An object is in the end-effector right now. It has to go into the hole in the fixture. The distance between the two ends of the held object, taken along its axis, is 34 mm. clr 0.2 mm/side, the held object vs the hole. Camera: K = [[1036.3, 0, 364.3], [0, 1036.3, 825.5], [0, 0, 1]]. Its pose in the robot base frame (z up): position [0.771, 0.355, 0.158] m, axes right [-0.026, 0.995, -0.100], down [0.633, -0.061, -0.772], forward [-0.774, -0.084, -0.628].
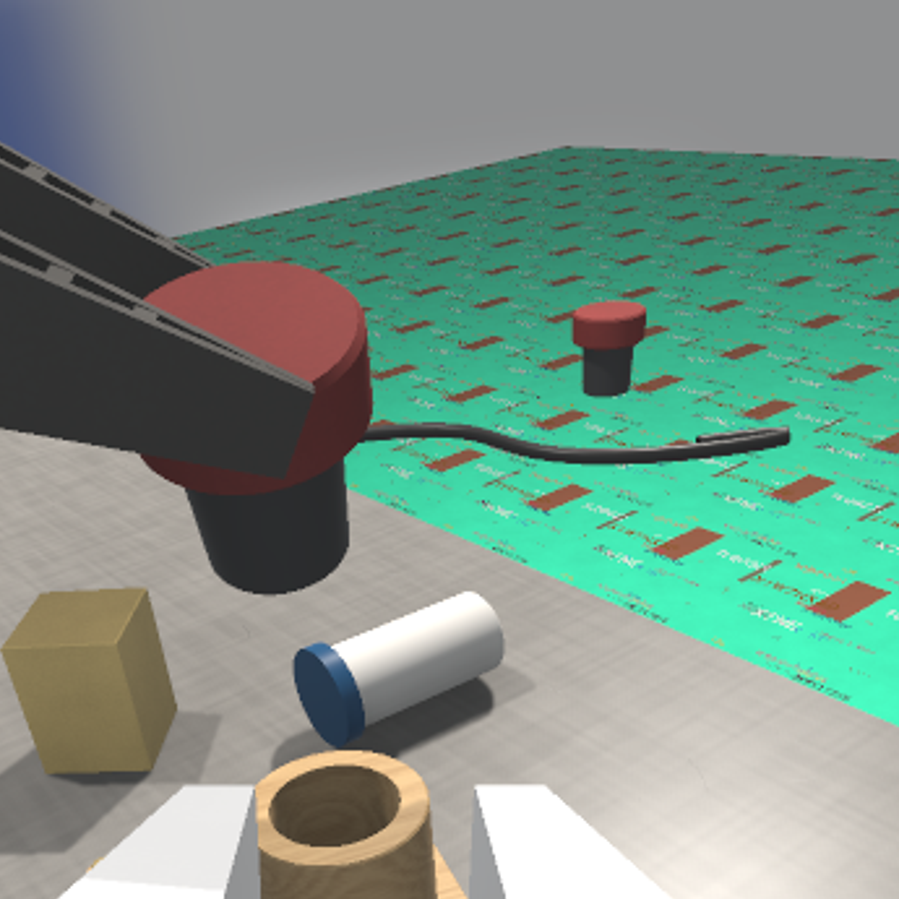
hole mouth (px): [334, 804]
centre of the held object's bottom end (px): [278, 542]
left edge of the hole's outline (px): [268, 814]
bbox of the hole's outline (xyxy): [269, 764, 400, 847]
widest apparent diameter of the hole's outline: 133 px
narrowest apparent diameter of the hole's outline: 81 px
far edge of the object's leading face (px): [270, 496]
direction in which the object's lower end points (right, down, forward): [0.08, 0.53, 0.84]
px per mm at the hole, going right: 5.7
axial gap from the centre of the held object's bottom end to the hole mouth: 47.0 mm
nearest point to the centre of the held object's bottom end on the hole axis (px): [296, 554]
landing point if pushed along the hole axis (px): [318, 789]
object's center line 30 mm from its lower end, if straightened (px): [244, 330]
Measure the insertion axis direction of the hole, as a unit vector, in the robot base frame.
[0.00, 0.00, -1.00]
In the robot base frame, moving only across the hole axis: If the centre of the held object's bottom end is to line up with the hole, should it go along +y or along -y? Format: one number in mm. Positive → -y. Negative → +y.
-3.2
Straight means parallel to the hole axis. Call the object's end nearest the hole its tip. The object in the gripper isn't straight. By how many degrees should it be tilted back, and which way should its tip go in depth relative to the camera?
19°, tip toward the camera
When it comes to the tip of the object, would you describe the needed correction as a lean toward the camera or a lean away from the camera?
Toward
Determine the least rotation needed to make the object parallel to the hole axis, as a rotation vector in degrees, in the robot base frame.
[1, -19, 0]
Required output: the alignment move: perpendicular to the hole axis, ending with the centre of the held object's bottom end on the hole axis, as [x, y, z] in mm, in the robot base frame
[4.7, 3.2, 0.0]
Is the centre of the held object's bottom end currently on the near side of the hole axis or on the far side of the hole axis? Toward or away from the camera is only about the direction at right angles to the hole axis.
far side
